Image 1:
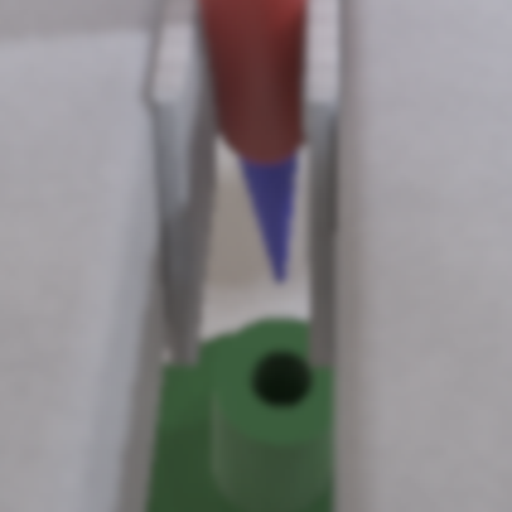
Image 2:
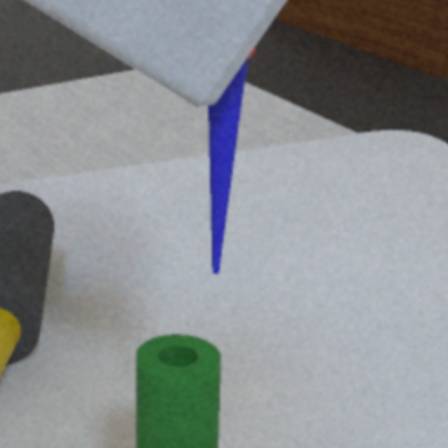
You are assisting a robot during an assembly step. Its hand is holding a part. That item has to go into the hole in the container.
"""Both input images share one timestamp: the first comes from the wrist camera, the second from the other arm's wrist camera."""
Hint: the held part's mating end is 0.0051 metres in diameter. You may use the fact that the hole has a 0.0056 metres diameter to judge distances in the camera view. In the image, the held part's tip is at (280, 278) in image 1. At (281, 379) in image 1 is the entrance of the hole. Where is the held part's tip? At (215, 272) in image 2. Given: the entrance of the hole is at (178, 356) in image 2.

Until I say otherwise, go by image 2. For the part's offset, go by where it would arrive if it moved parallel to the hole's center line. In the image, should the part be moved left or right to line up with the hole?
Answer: Left
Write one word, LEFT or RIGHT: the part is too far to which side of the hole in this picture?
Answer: RIGHT
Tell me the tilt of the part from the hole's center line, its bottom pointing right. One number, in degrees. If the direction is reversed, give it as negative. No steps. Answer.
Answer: -1
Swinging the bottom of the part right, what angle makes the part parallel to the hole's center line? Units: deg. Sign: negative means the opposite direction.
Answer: 1
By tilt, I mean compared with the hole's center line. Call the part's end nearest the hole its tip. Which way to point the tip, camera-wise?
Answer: Away from the camera.
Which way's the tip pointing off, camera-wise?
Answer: Toward the camera.
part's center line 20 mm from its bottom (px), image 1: (271, 181)
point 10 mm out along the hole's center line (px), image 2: (178, 294)
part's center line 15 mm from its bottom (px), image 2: (221, 167)
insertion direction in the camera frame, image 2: [0.04, 0.90, 0.44]
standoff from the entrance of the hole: 13.1 mm
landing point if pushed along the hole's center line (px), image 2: (213, 355)
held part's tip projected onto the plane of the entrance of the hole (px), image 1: (275, 327)
